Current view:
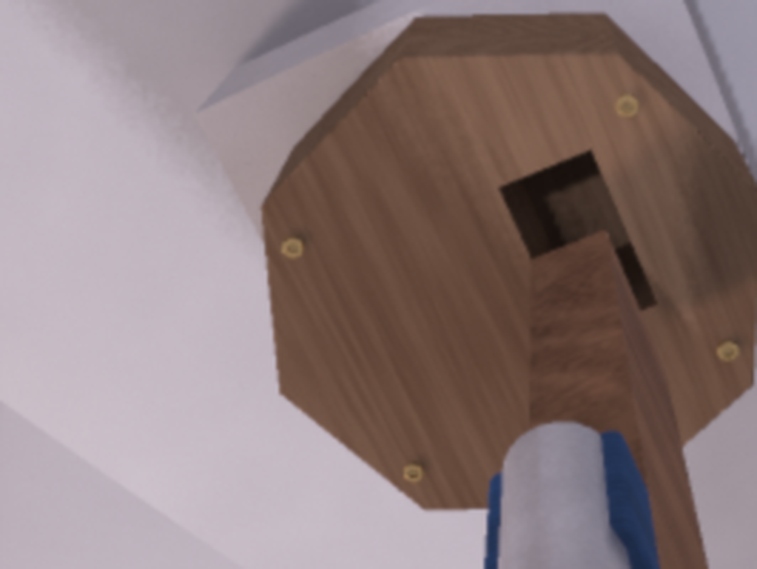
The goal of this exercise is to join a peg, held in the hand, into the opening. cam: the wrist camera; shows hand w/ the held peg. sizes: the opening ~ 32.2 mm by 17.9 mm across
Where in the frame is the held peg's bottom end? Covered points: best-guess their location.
(598, 313)
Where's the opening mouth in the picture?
(579, 246)
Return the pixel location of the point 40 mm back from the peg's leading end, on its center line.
(610, 405)
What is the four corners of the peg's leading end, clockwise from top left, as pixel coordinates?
(538, 260), (601, 235), (657, 364), (595, 388)
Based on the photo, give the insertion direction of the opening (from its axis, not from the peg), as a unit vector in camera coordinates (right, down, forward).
[-0.01, -0.48, 0.88]
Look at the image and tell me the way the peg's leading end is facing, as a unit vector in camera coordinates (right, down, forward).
[0.00, -0.44, 0.90]
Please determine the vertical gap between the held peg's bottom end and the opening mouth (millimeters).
9.0 mm
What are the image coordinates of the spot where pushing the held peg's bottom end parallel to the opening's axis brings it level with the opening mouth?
(596, 294)
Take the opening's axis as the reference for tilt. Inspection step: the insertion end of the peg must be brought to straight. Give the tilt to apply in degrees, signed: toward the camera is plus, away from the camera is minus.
3°
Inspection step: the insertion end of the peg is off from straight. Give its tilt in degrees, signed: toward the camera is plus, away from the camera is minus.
-3°
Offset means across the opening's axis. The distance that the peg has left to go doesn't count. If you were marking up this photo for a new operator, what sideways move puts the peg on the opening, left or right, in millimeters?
Left, 1.9 mm
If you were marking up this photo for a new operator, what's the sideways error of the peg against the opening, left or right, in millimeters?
Right, 1.9 mm
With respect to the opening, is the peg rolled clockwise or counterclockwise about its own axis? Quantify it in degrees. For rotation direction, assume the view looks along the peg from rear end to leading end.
0°
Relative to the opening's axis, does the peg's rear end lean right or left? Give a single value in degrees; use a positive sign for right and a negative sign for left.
0
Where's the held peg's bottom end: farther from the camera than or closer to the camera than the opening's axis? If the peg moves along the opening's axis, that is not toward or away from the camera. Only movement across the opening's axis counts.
Farther
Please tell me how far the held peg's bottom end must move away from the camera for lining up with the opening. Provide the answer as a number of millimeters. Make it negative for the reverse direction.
-9.6
